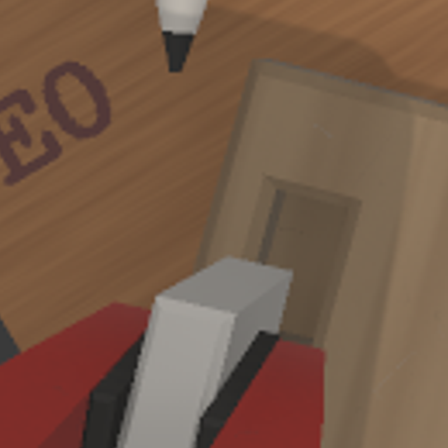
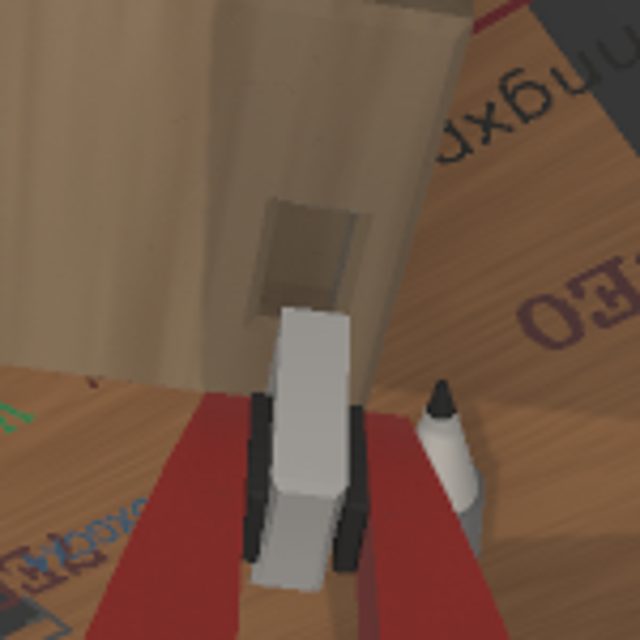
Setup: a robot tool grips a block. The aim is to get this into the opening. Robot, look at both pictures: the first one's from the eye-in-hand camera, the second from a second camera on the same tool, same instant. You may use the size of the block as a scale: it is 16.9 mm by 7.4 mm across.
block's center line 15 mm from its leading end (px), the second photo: [300, 458]
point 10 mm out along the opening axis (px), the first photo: [272, 285]
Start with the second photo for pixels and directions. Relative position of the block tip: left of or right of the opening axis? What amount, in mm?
0.5 mm right
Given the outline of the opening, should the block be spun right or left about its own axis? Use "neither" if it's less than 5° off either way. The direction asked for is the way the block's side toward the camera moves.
neither
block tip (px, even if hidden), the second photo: [305, 359]
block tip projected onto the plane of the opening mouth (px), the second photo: [310, 249]
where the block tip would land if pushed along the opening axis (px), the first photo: [282, 304]
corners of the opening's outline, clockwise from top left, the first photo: [273, 190], [347, 209], [307, 354], [233, 336]
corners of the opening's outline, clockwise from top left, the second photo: [278, 210], [357, 222], [330, 334], [256, 323]
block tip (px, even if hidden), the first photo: [243, 336]
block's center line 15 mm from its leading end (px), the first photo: [205, 368]
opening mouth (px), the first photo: [290, 272]
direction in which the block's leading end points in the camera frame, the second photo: [0.03, -0.65, 0.76]
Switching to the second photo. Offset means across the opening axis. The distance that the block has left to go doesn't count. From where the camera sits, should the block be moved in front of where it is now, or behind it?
behind
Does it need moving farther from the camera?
Yes.
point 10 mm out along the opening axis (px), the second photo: [302, 329]
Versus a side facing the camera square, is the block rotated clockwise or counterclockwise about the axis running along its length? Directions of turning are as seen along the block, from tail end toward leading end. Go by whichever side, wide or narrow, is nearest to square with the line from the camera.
clockwise
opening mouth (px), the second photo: [305, 274]
